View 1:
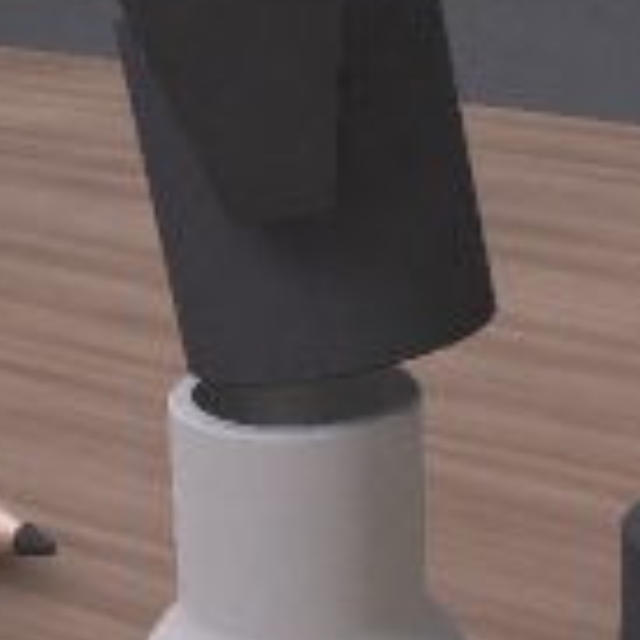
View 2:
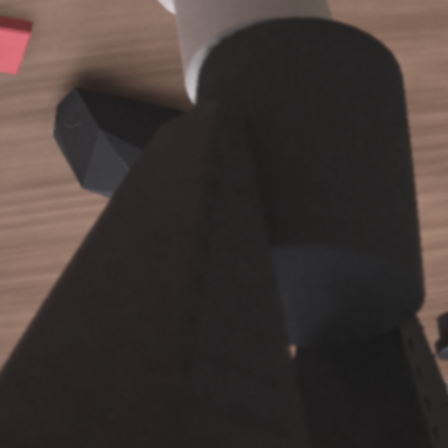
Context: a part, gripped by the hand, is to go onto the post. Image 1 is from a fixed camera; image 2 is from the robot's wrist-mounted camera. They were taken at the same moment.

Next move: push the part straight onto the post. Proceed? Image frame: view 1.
Not yet. Tilt the part's rear end 9° right and 6° toward the camera, pivoting on its leading end. Shift the part 4 mm left. Then guide it straight on.
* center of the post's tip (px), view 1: (294, 390)
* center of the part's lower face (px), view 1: (341, 340)
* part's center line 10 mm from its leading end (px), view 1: (318, 226)
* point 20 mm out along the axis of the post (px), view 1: (285, 163)
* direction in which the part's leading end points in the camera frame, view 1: [0.21, 0.95, 0.23]
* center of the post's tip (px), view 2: (267, 77)
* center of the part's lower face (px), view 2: (300, 88)
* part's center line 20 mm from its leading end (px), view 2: (301, 222)
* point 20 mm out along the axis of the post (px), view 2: (296, 201)
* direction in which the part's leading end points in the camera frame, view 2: [0.04, -0.88, 0.47]
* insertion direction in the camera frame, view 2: [-0.16, -0.87, 0.47]
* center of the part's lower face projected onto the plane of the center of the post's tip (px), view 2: (293, 63)
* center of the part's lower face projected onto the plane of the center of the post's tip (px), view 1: (342, 389)
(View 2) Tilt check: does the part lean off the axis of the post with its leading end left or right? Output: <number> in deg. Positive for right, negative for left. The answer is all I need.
11
